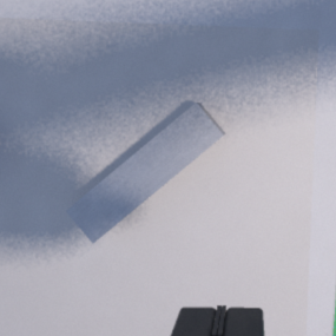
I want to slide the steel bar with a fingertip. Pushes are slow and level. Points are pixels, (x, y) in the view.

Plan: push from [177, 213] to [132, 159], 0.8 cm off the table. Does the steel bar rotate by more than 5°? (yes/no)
yes
